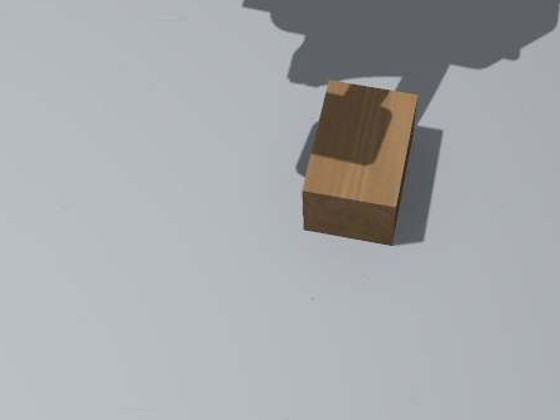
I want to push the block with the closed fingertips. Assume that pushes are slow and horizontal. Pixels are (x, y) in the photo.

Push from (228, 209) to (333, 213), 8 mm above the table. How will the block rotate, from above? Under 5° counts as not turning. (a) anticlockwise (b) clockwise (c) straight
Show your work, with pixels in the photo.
In the photo, it goes mostly right.
The center of mass is at (360, 162). Projected to the push's height, it's at (359, 175).
The push's line passes below the center of mass.
Pushing right, below the center of mass, turns it counterclockwise.
Answer: a
